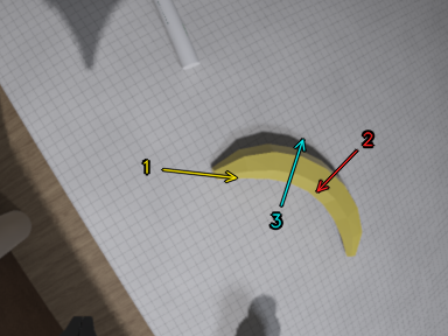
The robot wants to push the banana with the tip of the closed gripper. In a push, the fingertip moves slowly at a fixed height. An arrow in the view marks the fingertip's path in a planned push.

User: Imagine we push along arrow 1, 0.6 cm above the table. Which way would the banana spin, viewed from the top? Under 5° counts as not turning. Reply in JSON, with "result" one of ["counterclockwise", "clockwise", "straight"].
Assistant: {"result": "straight"}
